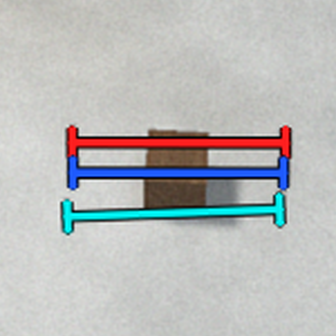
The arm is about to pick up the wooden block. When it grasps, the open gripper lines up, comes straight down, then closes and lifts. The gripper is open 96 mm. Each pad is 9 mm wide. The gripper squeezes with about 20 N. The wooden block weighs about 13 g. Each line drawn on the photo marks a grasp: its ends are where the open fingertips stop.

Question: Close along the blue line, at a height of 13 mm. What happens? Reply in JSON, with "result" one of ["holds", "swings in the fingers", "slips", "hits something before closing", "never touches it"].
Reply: {"result": "holds"}
